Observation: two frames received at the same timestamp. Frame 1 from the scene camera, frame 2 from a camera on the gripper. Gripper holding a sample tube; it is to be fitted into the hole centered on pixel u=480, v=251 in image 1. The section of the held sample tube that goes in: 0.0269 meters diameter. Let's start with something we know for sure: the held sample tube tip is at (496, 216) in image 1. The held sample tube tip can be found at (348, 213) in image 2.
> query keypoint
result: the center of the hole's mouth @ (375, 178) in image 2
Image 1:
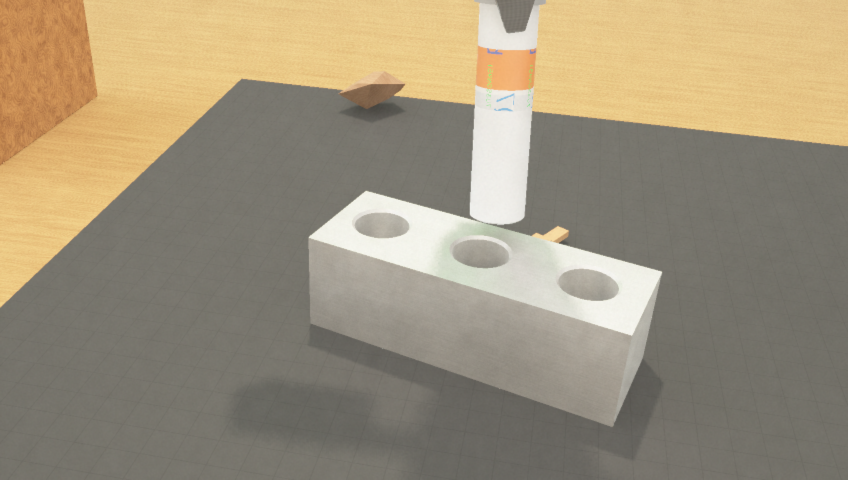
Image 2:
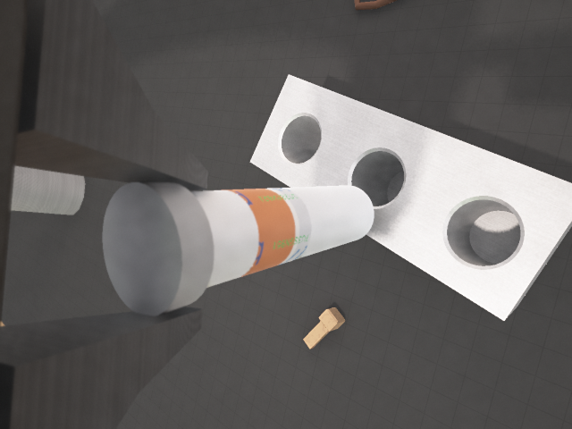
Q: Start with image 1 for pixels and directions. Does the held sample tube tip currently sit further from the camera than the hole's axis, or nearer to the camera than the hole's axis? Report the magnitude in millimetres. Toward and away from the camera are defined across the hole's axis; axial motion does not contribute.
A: further, 19.3 mm
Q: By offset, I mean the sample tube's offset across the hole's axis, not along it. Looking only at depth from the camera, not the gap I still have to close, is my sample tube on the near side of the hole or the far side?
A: It's on the far side.
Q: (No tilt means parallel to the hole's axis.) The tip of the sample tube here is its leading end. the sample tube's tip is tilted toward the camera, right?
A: yes
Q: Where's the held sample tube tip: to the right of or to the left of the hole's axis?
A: right
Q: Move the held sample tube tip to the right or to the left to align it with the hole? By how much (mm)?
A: left, 6.0 mm
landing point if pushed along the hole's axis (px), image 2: (357, 215)
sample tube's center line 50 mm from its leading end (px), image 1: (502, 116)
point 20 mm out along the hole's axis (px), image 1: (484, 214)
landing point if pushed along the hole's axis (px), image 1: (495, 232)
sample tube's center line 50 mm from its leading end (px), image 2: (288, 223)
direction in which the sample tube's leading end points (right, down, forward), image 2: [0.57, -0.08, 0.81]
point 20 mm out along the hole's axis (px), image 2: (357, 170)
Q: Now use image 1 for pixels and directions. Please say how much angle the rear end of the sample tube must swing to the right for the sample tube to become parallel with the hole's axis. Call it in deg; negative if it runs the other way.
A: 2
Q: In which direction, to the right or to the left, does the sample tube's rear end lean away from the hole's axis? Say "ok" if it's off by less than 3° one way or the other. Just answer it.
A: ok
